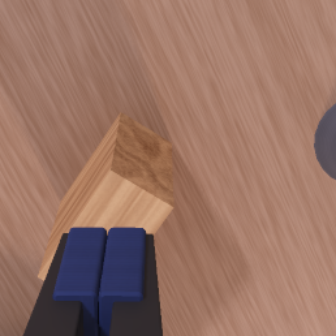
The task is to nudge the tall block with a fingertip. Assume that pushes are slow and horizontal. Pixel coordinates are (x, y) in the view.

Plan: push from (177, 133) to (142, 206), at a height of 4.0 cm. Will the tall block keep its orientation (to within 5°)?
No.
